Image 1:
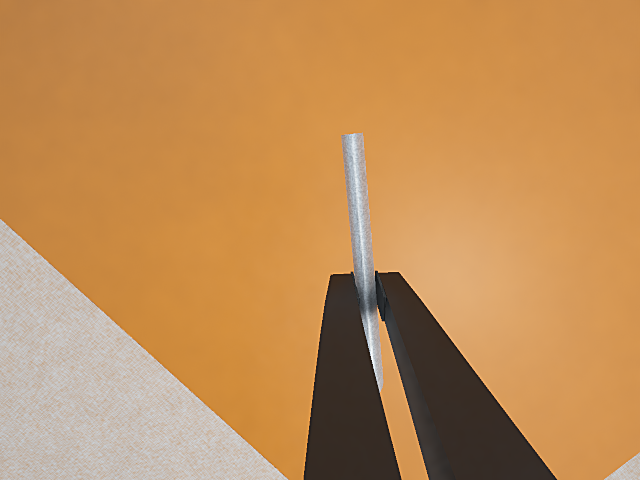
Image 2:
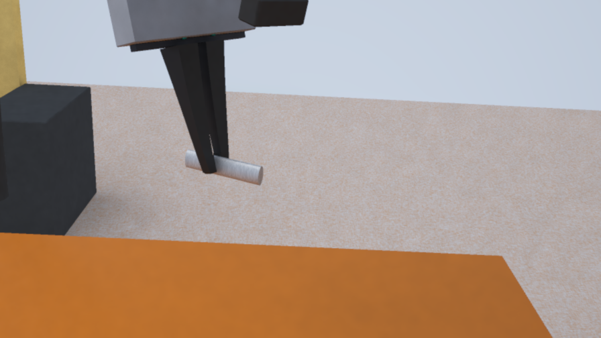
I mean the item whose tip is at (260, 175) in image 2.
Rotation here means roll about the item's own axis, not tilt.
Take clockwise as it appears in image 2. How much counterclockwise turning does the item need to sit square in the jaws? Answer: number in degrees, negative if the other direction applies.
11.3
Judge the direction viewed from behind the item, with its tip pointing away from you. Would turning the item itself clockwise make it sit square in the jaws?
yes
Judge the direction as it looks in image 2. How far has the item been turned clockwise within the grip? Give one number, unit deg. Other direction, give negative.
11.3
